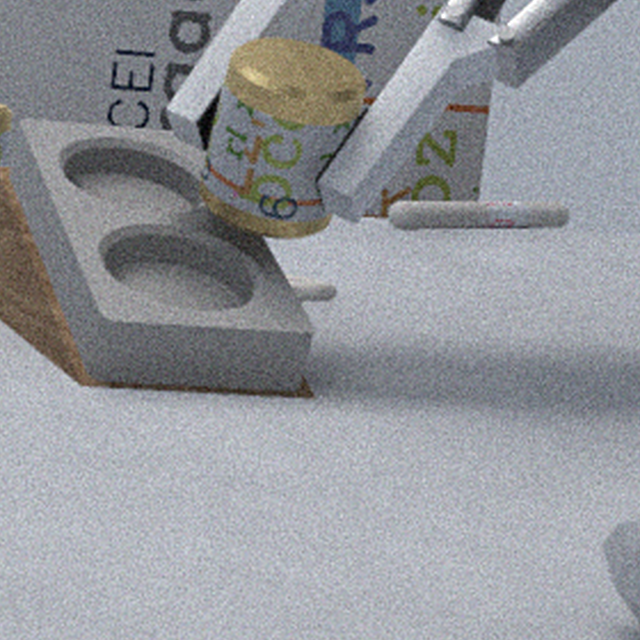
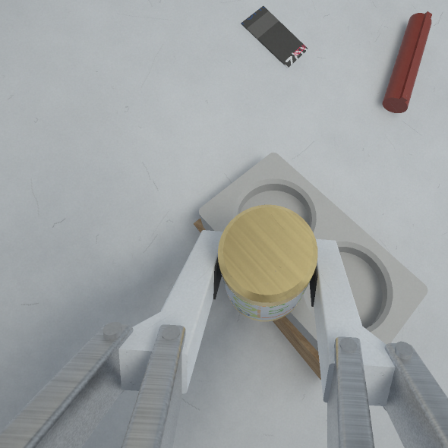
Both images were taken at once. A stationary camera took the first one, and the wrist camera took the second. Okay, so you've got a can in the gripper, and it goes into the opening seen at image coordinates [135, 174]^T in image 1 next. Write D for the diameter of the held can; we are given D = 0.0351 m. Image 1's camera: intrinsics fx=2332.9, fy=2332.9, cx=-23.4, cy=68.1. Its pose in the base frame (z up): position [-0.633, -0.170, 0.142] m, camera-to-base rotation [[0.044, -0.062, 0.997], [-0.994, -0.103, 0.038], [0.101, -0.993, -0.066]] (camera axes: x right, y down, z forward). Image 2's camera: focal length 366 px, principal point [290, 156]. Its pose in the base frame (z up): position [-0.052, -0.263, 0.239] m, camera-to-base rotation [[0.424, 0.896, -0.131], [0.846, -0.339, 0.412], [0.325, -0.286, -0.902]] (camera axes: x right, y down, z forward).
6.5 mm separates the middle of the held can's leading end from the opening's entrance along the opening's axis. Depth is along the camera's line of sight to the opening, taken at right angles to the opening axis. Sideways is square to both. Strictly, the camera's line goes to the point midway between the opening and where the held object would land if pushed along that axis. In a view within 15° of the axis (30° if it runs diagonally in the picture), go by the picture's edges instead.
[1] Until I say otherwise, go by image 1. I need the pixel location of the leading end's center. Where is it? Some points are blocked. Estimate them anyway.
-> [263, 209]
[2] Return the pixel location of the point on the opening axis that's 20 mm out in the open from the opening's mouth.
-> [150, 107]
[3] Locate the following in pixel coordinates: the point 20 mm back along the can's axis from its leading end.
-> [280, 141]
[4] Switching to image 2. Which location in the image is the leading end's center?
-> [265, 279]
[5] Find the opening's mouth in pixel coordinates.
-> [347, 285]
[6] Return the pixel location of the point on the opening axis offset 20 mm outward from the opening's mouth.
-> [357, 273]
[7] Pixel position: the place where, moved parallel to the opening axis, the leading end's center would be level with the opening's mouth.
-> [265, 283]
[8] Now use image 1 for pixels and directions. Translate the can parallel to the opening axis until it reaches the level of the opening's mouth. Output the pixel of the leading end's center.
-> [257, 231]
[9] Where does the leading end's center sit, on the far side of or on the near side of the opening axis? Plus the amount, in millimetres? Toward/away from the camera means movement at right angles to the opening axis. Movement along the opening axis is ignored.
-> 16.0 mm to the near side
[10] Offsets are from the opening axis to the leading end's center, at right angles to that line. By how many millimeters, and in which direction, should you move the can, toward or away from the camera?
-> 16.0 mm away from the camera
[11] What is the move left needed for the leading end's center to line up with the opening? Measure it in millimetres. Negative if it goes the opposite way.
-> +34.7
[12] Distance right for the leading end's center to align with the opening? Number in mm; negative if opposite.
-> -34.7
